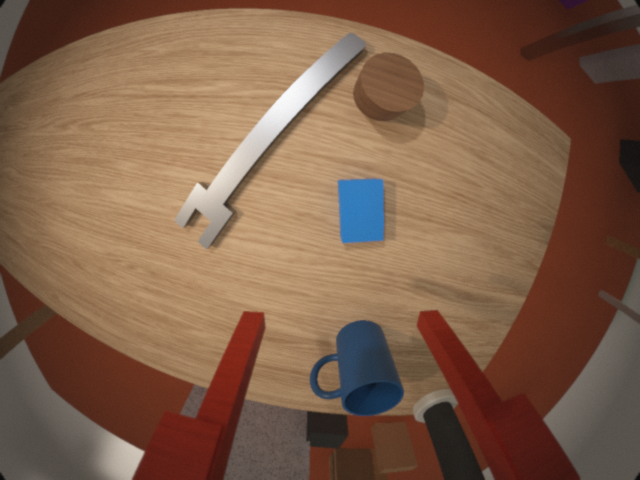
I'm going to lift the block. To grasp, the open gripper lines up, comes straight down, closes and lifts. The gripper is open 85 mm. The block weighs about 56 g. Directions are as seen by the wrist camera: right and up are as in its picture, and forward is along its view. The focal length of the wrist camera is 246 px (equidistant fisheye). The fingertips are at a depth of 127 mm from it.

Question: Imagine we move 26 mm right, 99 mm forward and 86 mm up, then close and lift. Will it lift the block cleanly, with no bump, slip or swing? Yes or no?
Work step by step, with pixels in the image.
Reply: Open fingertips: (316, 193) and (404, 196)
Their height above the table: 36 mm
Way in: clear.
Between the pads: nothing. They close 14 mm short of it.
Answer: No
